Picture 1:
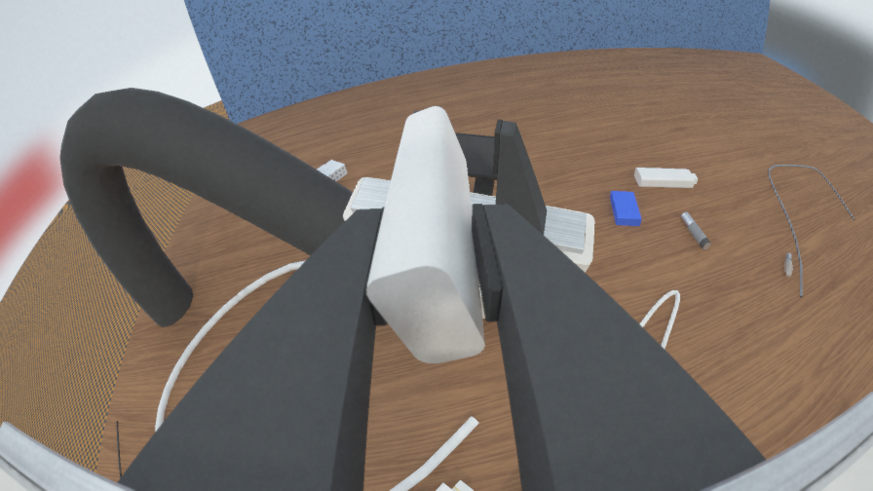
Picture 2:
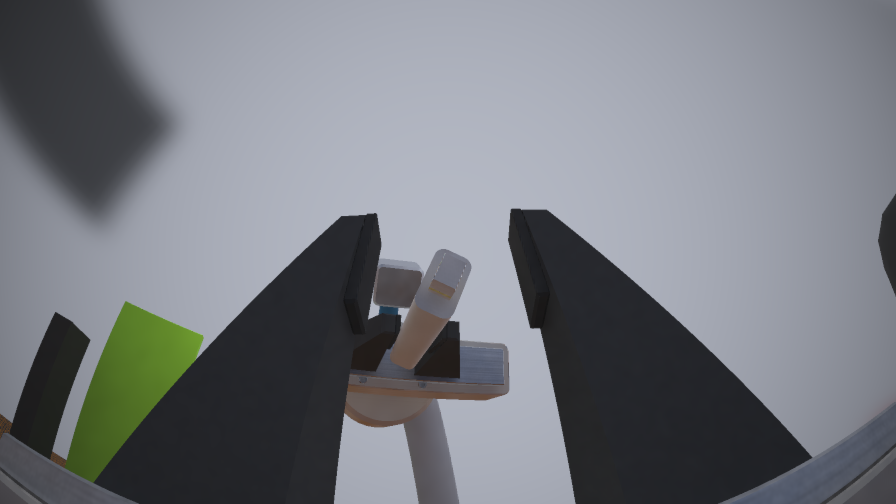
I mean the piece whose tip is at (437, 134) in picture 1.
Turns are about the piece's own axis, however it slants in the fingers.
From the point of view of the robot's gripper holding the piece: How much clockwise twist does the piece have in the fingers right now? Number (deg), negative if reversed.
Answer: -21
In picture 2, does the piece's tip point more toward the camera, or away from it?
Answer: Toward
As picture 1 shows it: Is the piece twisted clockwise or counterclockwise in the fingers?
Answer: Counterclockwise
